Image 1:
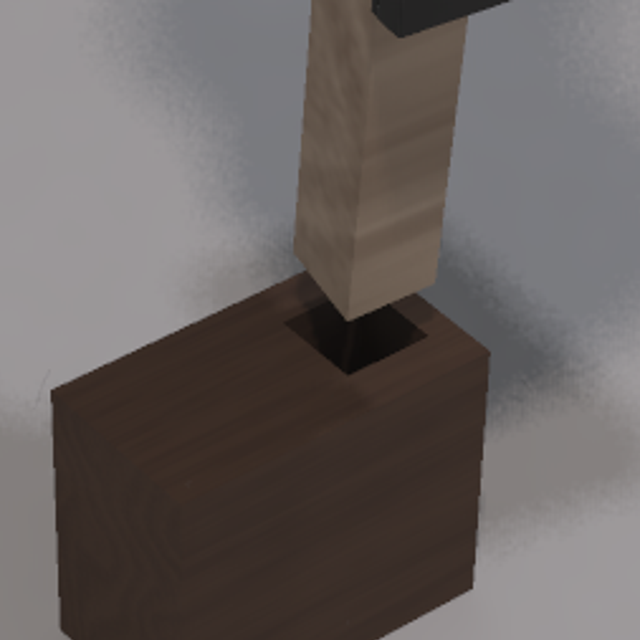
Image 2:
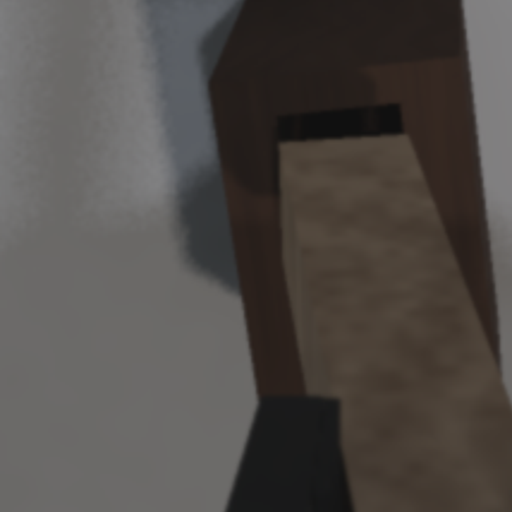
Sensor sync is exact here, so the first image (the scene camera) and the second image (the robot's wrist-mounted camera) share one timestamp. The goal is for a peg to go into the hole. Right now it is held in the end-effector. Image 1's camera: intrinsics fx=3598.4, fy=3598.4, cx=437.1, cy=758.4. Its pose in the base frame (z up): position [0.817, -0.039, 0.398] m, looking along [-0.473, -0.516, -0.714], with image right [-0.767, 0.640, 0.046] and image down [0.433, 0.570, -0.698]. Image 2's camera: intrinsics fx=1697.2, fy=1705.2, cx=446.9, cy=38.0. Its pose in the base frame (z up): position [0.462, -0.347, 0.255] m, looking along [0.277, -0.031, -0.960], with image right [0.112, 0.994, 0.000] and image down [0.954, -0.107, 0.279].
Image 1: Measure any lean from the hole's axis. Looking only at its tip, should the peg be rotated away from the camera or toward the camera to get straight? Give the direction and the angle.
Toward the camera, 11°
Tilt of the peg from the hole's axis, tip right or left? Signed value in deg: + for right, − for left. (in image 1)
-2
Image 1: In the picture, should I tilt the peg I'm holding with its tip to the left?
No
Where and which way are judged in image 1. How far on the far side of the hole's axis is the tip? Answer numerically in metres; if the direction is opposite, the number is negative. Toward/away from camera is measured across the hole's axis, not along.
0.0001
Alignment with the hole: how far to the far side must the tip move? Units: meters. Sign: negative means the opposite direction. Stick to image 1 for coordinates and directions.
-0.0001
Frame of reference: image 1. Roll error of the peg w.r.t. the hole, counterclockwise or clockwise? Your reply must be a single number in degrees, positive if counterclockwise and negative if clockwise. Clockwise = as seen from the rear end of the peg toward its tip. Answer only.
-6
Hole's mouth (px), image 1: [355, 329]
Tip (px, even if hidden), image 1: [363, 272]
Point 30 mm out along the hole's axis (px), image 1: [362, 169]
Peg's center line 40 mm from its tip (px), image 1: [382, 84]
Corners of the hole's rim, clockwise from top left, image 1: [282, 322], [363, 283], [429, 336], [348, 376]
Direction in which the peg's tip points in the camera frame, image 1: [-0.08, 0.55, 0.83]
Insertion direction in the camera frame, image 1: [-0.05, 0.70, 0.71]
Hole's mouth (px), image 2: [346, 167]
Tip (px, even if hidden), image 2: [343, 193]
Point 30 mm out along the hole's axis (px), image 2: [330, 262]
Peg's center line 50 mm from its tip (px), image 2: [405, 417]
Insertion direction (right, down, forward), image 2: [0.00, -0.28, 0.96]
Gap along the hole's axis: 0.0109 m
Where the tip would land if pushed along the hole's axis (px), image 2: [348, 162]
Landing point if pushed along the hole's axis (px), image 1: [361, 329]
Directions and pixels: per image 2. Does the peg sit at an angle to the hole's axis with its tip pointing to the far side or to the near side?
Near side
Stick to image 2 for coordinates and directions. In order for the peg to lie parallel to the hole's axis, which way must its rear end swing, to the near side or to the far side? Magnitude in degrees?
Near side, 2°
